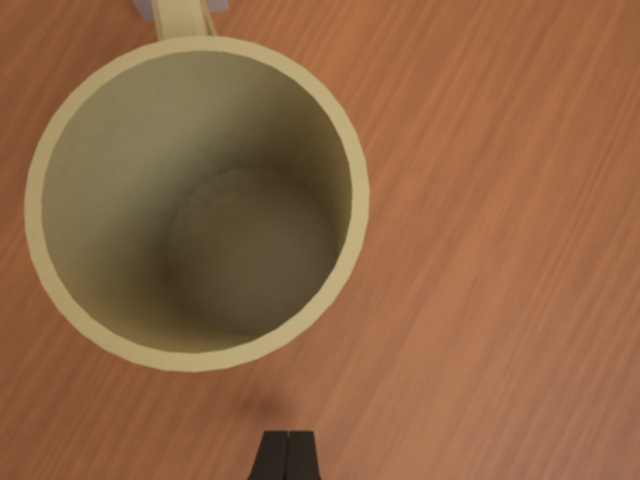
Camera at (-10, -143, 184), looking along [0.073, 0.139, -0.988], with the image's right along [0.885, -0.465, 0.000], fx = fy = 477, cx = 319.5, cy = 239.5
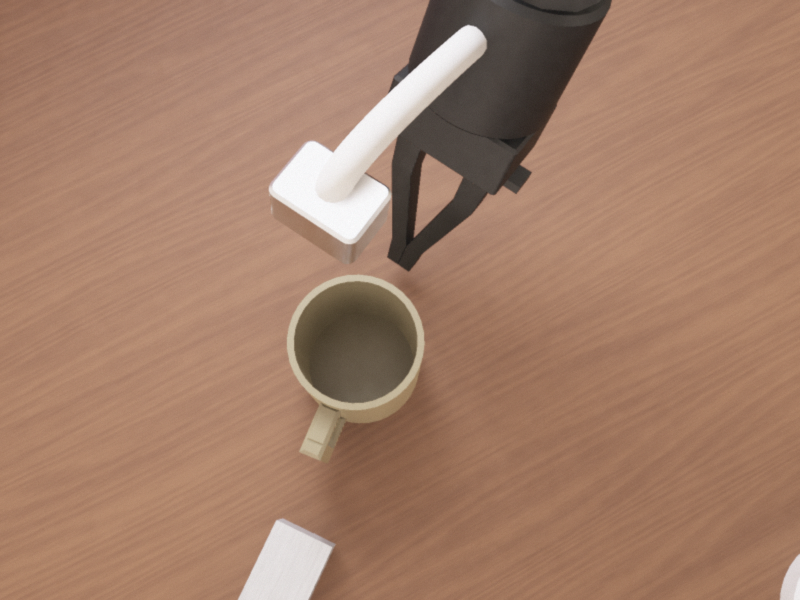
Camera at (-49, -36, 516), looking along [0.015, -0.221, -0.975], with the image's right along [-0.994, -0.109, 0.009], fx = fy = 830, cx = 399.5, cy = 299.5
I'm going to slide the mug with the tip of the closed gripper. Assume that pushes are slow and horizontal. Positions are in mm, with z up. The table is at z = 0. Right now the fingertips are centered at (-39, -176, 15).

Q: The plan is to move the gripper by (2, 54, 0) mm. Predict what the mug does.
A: It slides, and turns clockwise by about 10° (seen from above).

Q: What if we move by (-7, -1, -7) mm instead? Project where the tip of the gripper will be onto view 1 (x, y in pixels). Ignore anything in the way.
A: (273, 453)

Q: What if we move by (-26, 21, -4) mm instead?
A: (193, 422)

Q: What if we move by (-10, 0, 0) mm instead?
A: (261, 459)
